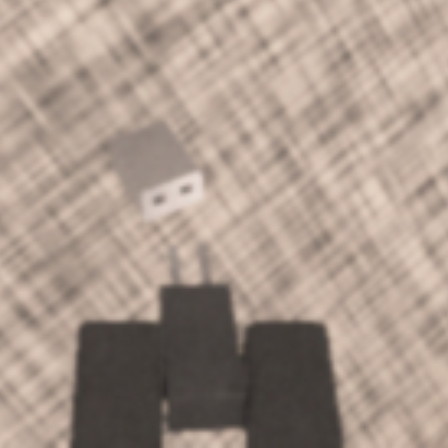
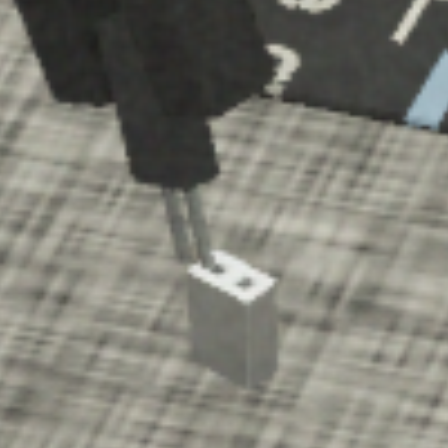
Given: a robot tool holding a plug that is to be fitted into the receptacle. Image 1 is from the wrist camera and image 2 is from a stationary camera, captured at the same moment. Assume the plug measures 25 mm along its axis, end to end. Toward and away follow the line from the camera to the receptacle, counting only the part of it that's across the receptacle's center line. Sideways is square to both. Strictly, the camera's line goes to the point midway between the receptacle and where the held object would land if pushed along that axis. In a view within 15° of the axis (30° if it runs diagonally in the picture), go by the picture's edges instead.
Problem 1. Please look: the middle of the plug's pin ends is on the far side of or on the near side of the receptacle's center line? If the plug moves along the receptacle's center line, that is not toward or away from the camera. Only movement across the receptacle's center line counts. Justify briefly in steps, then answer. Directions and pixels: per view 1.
View 1: tip at [187, 248], receptacle at [173, 196]
View 2: tip at [197, 263], receptacle at [231, 275]
Let g be the gap along the axis, d the offset away from view 1's camera, and s the offset to the right in view 1
s ≈ -1.9 mm
In view 1 it looks 5.7 mm out along the axis: 0.71 g + 0.71 d + 0.01 s = 5.7
In view 2 it looks 1.2 mm out along the axis: 0.79 g - 0.57 d - 0.22 s = 1.2
Solving: g = 4.0 mm, d = 4.1 mm
=> far side
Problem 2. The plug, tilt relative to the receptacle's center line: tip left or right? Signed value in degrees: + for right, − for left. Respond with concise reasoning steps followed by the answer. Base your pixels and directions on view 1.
Tip at [187, 248]
20 mm back along its center line: [202, 376]
If it were straight, that would be at [267, 372]
The difference has a component of 56.2 px left
At about 9.96 px/mm, that's 56.2 / 9.96 = 5.6 mm
Its rear end leans asin(5.6 / 20) = 16° that way, so its tip points right
=> 16
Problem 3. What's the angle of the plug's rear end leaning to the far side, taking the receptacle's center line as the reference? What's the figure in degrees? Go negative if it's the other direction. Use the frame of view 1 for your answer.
-12
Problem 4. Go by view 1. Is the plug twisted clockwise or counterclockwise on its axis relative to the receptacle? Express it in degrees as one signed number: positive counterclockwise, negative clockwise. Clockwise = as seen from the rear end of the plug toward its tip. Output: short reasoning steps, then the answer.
Across its tip, its midline runs from [168, 249] to [206, 247]
Matched to the receptacle, that would run from [168, 251] to [206, 245]
So it's rolled about 7° clockwise
=> -7
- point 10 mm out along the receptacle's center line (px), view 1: [209, 250]
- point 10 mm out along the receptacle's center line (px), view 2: [228, 191]
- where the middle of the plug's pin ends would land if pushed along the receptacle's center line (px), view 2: [198, 296]
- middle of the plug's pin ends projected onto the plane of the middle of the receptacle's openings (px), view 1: [174, 226]
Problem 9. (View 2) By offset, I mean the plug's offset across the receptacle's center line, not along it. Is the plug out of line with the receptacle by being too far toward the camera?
Yes
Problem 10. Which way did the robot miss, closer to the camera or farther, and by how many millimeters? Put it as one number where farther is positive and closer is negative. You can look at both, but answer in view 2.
-3.1 mm
